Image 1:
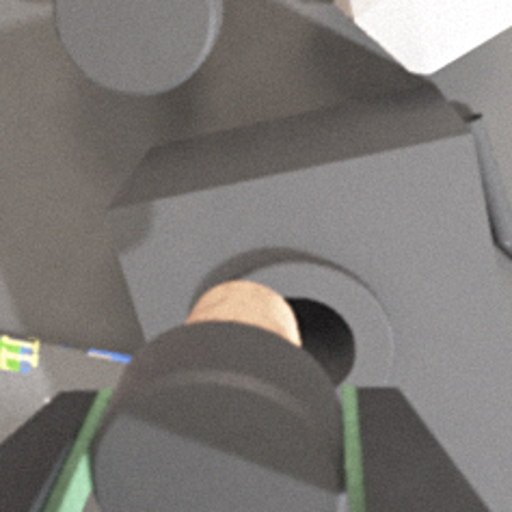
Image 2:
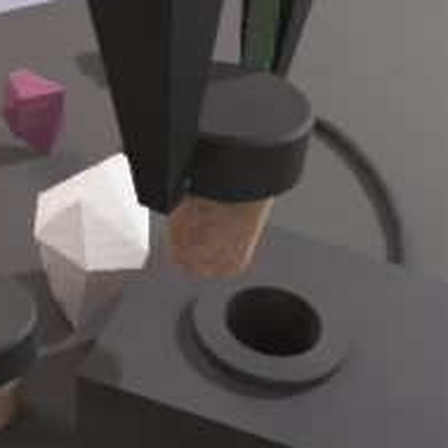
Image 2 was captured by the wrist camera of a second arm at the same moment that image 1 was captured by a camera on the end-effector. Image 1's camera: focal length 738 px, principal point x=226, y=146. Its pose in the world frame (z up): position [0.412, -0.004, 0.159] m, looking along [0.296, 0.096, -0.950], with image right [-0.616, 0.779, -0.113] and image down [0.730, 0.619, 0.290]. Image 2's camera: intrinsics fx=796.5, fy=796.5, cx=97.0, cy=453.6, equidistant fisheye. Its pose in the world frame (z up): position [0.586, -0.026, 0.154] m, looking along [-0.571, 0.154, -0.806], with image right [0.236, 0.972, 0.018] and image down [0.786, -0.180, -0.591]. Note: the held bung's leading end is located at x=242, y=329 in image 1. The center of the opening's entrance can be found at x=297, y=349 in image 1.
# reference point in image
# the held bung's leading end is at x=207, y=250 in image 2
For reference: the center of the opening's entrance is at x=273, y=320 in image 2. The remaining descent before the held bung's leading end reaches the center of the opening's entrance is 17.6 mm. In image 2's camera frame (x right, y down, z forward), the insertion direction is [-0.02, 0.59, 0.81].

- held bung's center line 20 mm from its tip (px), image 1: x=229, y=404
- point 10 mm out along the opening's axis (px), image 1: x=296, y=379
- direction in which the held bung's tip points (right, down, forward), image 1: [0.11, -0.29, 0.95]
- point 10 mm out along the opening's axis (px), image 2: x=281, y=286
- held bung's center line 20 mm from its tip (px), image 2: x=219, y=170
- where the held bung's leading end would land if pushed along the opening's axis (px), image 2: x=198, y=312
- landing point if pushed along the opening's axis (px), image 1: x=251, y=279
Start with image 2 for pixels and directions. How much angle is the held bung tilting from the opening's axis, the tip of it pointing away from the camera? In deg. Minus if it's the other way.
0
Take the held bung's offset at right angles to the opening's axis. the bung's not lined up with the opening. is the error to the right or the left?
to the left
